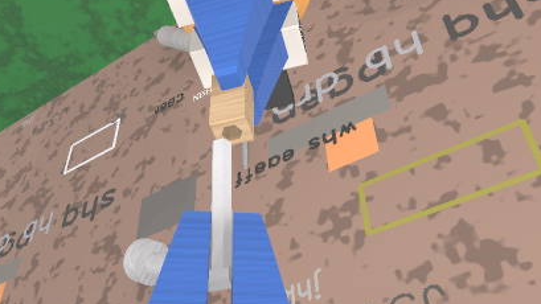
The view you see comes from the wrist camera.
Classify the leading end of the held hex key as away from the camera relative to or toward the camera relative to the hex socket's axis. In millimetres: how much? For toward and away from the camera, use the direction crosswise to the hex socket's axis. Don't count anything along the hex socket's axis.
Toward, 1.9 mm
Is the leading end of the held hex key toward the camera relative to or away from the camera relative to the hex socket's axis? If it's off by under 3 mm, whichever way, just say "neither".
neither
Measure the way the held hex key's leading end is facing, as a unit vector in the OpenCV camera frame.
[0.01, -0.81, 0.58]
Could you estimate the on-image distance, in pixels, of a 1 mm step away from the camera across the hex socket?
2.7
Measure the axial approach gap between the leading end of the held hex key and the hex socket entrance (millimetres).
6.6 mm
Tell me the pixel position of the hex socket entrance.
(231, 133)
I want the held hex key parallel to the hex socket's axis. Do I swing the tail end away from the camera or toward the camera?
Toward
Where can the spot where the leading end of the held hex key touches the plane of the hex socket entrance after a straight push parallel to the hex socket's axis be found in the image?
(222, 127)
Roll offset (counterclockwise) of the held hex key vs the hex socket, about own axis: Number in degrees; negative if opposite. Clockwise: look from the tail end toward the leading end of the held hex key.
4.3
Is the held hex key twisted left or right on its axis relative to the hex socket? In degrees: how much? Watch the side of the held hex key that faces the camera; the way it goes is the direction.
Left, 4.3°
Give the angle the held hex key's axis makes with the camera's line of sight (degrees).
52.9°
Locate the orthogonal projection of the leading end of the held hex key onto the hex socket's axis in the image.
(231, 148)
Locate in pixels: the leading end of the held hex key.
(221, 143)
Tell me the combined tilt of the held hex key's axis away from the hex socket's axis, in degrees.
10.6°
